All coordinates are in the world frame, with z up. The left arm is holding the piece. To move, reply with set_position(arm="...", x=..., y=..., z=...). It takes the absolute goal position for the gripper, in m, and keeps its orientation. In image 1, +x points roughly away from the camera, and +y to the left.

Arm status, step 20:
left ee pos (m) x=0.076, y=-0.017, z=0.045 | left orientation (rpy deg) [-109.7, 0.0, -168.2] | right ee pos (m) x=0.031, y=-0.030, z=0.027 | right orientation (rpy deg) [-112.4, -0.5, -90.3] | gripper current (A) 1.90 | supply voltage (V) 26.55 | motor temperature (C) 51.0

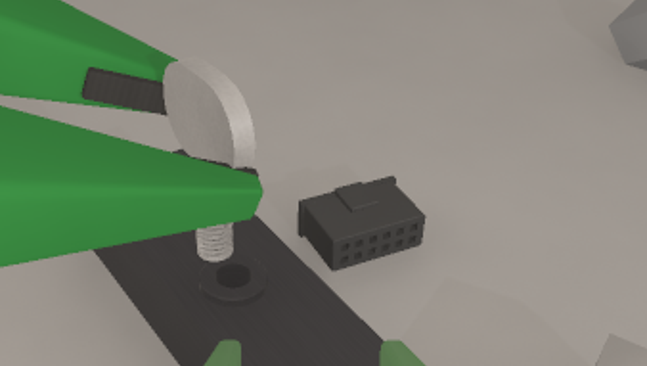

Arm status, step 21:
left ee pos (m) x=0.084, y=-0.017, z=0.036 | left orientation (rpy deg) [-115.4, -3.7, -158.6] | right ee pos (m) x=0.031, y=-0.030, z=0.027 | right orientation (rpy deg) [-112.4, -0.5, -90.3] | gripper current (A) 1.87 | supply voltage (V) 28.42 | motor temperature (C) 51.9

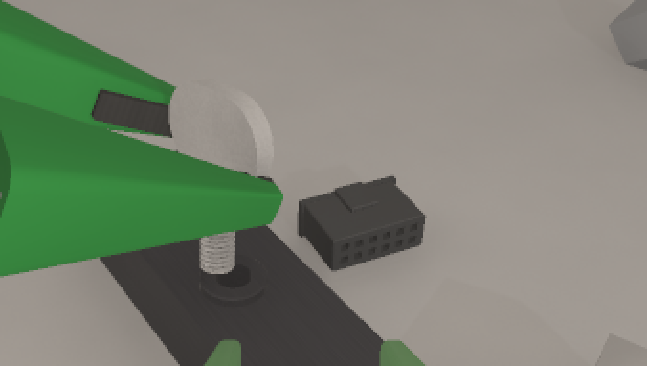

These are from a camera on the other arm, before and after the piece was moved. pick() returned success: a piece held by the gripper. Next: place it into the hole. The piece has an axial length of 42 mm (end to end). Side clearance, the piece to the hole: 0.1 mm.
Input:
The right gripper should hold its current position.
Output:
set_position(arm="right", x=0.031, y=-0.030, z=0.027)
